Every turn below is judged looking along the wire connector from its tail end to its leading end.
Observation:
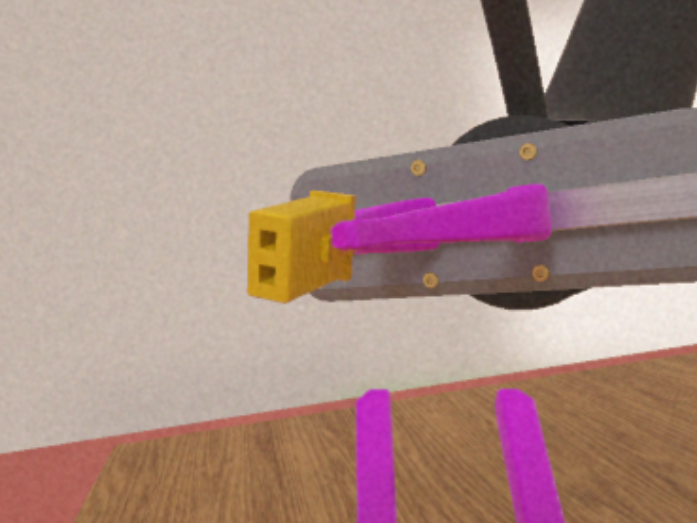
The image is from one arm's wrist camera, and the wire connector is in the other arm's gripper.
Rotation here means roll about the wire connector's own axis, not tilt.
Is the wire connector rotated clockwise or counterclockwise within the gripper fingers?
Counterclockwise
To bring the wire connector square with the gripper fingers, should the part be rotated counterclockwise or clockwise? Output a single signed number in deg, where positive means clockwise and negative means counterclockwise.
14
